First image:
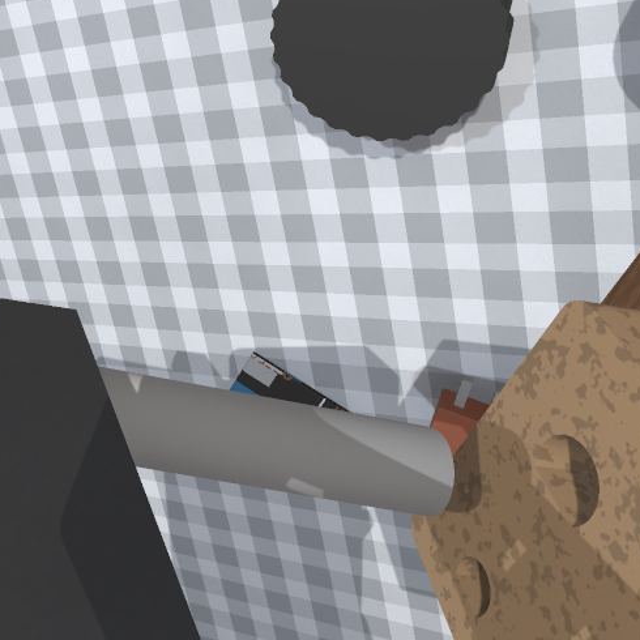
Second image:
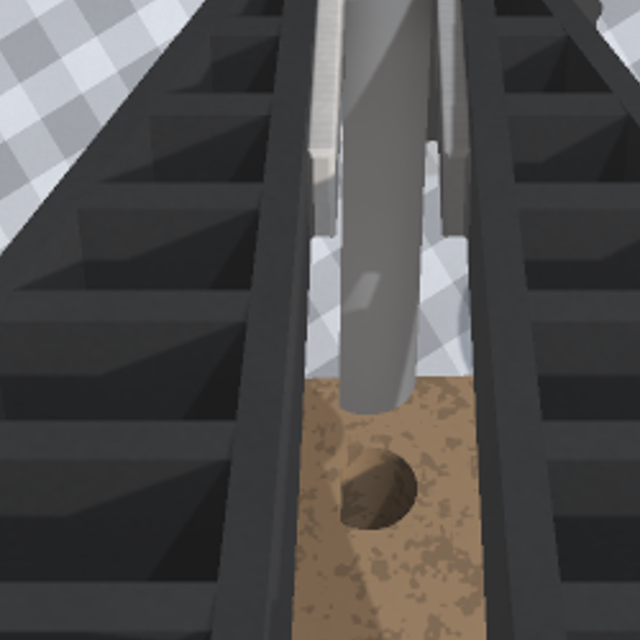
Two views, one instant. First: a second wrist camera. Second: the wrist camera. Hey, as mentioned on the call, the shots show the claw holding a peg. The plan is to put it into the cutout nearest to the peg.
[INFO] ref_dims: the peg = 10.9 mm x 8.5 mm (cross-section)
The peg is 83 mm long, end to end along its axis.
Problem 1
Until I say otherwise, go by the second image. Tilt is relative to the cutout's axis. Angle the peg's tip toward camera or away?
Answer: away
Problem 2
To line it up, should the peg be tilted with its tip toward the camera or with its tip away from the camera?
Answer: Tilt it 1.6° with its tip away from the camera.
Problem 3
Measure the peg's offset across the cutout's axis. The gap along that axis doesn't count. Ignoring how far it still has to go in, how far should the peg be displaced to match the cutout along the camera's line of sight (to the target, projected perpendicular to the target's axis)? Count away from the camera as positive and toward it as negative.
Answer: +1.4 mm
